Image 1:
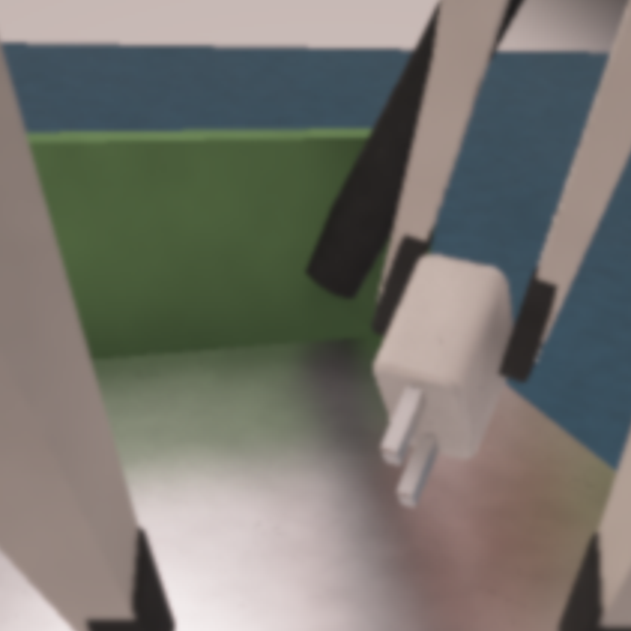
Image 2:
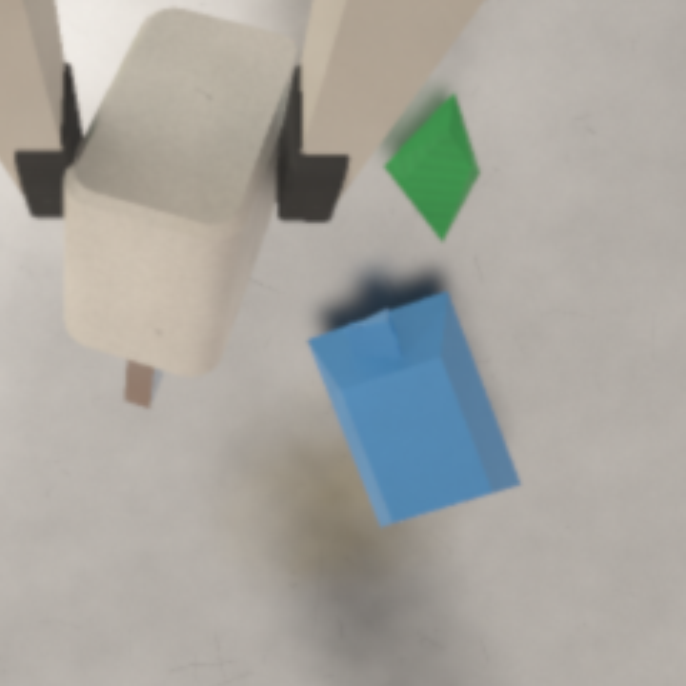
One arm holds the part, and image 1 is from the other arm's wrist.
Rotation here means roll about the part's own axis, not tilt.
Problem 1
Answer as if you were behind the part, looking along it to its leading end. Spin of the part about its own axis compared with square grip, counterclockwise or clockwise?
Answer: Clockwise

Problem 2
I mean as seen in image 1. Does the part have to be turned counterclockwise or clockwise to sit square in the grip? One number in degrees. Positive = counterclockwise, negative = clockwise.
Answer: -17

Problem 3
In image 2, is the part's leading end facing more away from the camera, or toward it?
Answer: Away
